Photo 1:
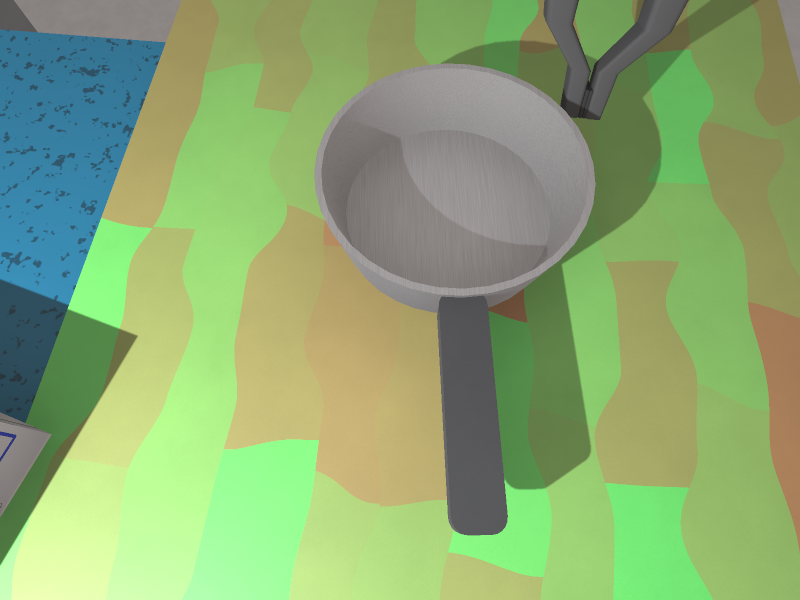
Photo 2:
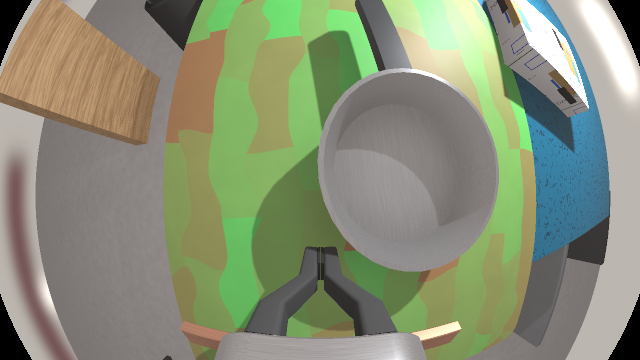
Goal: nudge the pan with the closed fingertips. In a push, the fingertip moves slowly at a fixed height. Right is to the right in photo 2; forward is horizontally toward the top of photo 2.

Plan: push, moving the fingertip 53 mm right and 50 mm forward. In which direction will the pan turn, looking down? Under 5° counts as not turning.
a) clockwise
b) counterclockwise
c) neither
c

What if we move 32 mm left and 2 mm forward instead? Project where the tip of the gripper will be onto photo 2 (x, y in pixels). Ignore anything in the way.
(273, 251)

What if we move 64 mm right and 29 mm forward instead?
(411, 211)

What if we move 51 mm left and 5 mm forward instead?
(247, 246)

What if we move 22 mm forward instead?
(320, 224)
